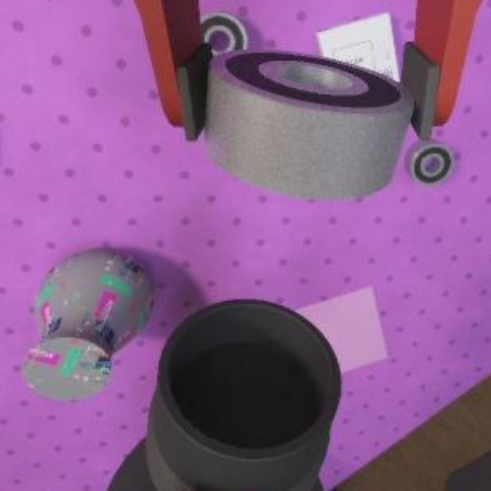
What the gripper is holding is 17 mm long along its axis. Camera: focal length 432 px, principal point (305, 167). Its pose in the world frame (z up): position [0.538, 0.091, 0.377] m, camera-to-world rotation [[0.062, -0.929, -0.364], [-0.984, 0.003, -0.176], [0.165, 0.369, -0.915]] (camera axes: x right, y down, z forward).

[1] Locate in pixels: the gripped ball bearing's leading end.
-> (300, 149)

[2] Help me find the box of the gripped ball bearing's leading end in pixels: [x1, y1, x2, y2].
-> [203, 113, 394, 199]

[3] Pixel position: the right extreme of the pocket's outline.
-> (331, 381)

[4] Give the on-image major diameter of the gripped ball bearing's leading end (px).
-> 194

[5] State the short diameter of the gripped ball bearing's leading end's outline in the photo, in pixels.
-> 80

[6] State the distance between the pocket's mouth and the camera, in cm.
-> 13.4 cm

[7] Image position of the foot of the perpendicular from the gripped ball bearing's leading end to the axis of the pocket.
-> (299, 162)

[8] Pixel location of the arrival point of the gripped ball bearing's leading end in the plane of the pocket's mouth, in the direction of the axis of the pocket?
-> (256, 344)

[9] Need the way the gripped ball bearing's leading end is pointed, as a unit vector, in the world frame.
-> [-0.99, 0.09, -0.11]

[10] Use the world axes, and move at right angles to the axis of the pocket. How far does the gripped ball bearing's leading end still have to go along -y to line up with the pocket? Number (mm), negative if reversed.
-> -1.3

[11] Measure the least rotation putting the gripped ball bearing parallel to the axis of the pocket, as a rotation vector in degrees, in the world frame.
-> [0, 0, -2]

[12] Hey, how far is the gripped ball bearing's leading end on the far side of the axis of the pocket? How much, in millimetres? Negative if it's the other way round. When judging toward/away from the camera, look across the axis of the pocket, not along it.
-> +7.0
